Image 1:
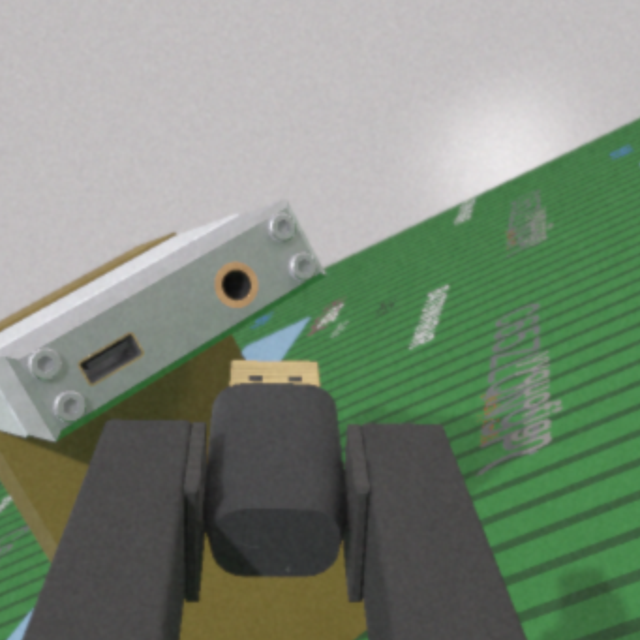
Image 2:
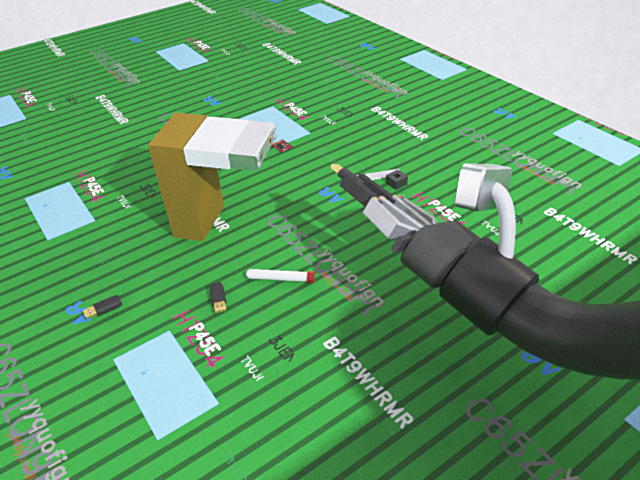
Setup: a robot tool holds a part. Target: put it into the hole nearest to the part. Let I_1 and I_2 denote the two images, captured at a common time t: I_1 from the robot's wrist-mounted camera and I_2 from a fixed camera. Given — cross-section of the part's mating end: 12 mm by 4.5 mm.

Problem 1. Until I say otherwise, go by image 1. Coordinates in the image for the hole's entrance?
(111,358)
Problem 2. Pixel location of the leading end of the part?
(274,374)
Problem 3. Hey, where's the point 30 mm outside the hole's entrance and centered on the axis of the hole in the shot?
(153,356)
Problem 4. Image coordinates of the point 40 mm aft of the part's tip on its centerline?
(275,542)
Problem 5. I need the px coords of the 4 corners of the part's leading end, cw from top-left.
(231,359), (317,361), (316,389), (231,388)
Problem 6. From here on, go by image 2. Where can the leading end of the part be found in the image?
(334,165)
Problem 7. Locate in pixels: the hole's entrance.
(261,155)
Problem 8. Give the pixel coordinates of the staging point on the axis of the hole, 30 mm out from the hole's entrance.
(287,158)
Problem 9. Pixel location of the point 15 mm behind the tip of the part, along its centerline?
(344,173)
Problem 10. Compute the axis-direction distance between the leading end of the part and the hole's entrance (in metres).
0.0827 m
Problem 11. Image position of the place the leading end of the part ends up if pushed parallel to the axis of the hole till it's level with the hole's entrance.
(262,158)
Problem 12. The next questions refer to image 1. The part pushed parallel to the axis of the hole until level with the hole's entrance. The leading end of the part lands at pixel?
(120,374)
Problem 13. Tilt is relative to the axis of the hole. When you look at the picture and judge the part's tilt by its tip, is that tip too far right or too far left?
The tip is too far right.
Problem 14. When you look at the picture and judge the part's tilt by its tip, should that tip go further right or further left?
The tip should go further left.
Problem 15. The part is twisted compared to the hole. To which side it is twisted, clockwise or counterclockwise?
Clockwise
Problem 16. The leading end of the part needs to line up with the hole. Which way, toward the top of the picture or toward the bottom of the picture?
up
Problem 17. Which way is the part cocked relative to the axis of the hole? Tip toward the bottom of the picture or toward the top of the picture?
up
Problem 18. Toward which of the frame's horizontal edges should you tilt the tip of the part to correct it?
Toward the bottom edge
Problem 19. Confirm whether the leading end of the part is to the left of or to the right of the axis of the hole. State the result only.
right
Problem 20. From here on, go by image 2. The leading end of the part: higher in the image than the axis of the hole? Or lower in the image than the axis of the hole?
lower
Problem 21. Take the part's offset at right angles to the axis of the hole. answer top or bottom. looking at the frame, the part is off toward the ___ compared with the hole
bottom
